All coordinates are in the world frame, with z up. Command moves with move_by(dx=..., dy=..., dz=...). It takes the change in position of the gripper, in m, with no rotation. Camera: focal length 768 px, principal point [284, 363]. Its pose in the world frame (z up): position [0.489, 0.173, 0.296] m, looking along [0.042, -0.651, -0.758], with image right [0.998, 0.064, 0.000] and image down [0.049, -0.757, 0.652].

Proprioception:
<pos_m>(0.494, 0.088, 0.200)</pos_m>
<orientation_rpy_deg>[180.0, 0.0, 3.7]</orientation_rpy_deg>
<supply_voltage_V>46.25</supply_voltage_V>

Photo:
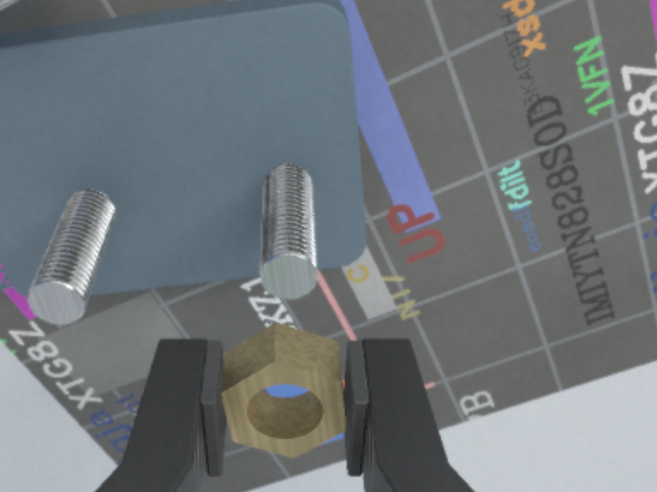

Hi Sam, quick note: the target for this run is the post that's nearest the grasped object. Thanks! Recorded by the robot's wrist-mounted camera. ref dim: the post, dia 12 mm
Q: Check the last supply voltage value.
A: 46.25 V

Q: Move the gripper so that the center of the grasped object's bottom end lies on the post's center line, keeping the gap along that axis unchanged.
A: move_by(dx=0.001, dy=-0.001, dz=0.000)

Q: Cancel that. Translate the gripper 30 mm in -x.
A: move_by(dx=-0.030, dy=0.000, dz=0.000)
